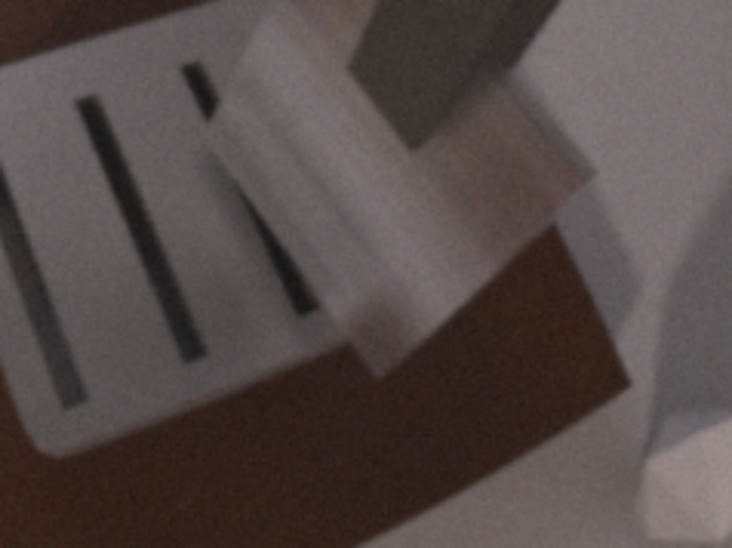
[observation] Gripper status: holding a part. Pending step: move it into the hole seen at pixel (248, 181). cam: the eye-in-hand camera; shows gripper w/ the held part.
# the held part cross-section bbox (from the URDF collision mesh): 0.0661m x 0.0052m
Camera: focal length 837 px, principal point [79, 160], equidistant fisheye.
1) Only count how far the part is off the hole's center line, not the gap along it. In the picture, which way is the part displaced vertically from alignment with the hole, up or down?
Down

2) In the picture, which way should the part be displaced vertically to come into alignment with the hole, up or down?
Up

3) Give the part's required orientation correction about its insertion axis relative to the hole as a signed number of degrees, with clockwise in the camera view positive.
7°

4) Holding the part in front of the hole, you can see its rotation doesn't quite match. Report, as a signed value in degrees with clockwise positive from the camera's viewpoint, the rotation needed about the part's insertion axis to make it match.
+7 degrees

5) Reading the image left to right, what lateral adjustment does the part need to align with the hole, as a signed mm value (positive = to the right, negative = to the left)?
-6.8 mm

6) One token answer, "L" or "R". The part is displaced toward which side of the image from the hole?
R

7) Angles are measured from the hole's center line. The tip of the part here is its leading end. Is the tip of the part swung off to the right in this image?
No.

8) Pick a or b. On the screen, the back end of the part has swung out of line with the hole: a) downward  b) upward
b

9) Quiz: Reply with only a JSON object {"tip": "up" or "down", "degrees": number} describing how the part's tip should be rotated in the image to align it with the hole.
{"tip": "up", "degrees": 16}
